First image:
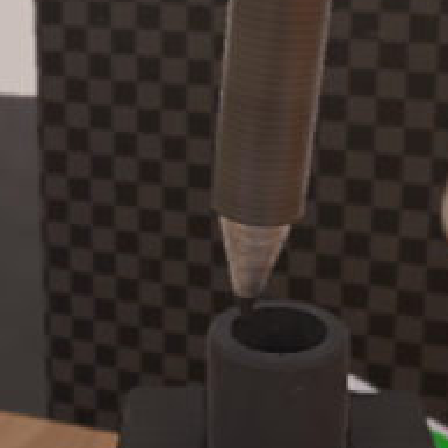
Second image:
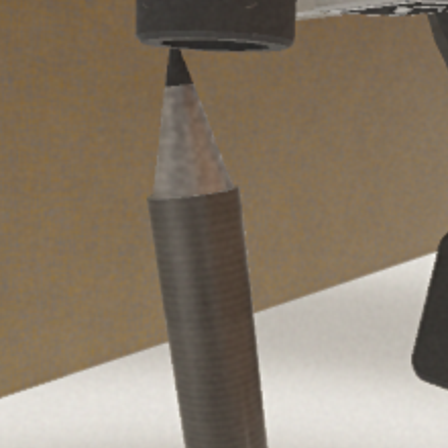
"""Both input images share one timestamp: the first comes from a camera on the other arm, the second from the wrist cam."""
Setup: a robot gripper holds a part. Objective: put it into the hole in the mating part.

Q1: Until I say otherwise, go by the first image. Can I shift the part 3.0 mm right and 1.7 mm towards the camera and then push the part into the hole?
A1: Not yet. Tilt the part's rear end 5.2 degrees left and 6.9 degrees away from the camera, pivoting on its leading end. Then make that move, and guide it straight in.
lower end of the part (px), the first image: [244, 316]
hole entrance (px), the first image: [278, 329]
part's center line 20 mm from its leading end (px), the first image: [268, 102]
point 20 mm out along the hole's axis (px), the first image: [282, 100]
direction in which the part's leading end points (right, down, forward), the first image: [-0.10, 0.95, 0.30]
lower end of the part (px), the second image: [174, 48]
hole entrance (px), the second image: [215, 45]
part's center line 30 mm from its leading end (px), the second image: [221, 406]
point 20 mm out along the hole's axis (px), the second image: [208, 304]
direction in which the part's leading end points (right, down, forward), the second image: [-0.12, -0.93, -0.34]
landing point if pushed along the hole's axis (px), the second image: [174, 45]
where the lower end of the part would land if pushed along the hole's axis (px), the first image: [244, 319]

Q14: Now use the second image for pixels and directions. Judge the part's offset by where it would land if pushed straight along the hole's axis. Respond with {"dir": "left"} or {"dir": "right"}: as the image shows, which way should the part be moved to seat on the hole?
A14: {"dir": "right"}
